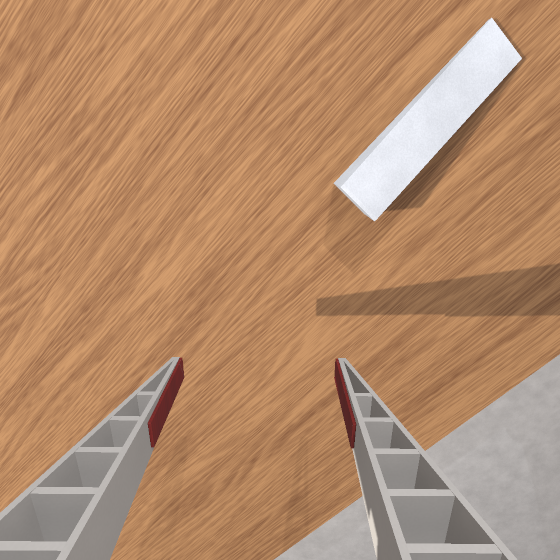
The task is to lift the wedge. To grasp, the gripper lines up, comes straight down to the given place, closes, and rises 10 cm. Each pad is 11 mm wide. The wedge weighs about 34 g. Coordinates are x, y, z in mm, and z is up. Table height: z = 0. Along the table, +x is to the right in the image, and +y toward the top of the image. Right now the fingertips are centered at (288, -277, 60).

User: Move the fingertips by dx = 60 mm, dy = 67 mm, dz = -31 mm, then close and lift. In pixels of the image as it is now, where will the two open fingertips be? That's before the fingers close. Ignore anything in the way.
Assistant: (307, 217) and (453, 218)

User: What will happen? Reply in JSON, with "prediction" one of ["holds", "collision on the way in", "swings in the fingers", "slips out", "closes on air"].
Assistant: {"prediction": "closes on air"}
